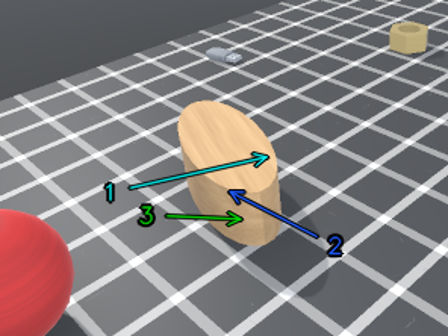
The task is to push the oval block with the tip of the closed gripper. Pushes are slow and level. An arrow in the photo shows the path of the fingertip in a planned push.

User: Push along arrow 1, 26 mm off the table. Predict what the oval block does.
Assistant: It slides, and turns counterclockwise by about 45° (seen from above).
